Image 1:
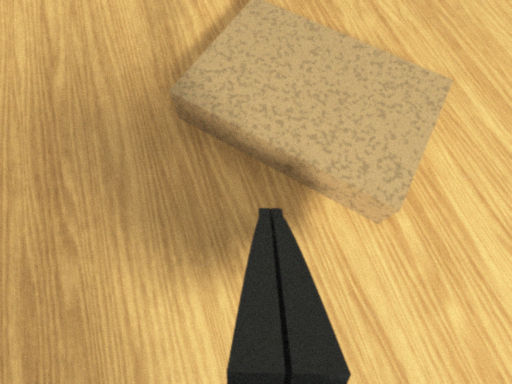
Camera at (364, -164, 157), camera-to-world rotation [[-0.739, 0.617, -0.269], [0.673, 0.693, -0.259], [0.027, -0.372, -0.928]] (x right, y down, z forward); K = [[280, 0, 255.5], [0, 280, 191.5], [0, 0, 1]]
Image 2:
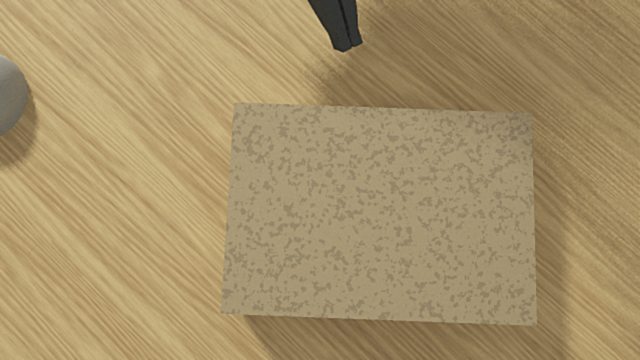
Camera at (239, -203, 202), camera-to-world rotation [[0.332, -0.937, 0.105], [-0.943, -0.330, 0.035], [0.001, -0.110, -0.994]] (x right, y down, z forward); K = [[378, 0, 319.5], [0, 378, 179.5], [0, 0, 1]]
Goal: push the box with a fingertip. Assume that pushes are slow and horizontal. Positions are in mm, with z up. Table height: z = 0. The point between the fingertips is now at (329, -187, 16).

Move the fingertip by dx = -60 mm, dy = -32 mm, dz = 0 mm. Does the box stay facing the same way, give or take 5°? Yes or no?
Yes
